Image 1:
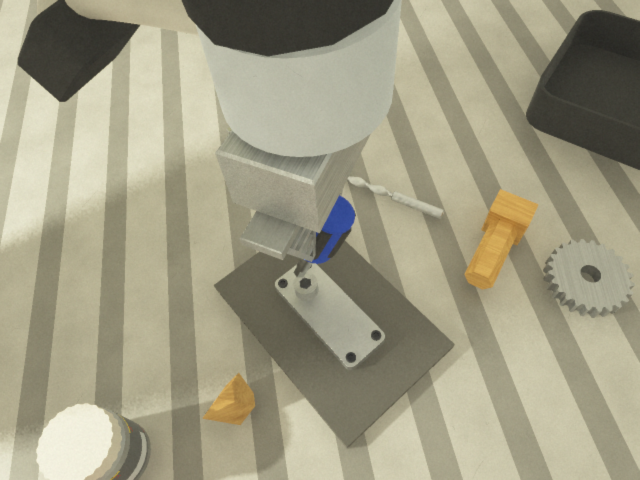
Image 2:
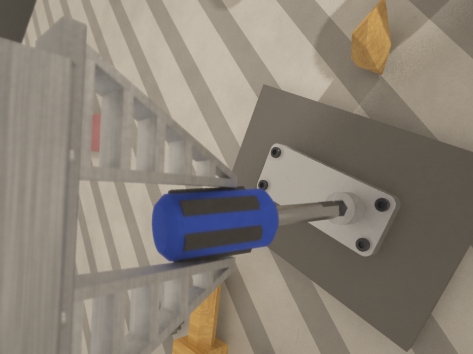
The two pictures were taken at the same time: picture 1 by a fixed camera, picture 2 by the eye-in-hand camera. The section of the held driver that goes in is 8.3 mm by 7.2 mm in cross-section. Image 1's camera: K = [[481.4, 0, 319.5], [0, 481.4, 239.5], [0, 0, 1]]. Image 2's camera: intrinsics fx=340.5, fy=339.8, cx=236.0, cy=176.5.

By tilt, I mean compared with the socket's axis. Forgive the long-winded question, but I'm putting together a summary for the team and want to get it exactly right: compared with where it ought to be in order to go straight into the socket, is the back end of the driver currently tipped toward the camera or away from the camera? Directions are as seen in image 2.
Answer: Away
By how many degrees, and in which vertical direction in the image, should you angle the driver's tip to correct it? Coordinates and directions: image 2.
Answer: 3.6° down
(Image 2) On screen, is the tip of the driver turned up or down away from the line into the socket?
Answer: up
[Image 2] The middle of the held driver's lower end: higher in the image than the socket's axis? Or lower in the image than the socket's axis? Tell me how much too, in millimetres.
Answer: 0.6 mm lower
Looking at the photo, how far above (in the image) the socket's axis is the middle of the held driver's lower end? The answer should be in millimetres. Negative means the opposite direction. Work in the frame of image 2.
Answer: -0.6
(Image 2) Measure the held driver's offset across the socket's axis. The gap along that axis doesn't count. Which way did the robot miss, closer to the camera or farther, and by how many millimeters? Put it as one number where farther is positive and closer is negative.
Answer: -3.4 mm
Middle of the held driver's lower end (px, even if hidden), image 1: [299, 272]
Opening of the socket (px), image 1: [305, 282]
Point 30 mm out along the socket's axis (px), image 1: [301, 261]
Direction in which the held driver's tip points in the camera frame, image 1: [-0.26, 0.45, 0.85]
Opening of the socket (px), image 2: [338, 208]
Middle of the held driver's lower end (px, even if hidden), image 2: [334, 209]
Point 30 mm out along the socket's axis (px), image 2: [305, 208]
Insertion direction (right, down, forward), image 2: [0.68, 0.06, 0.73]
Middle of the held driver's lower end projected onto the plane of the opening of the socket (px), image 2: [345, 209]
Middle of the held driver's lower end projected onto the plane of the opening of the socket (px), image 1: [301, 280]
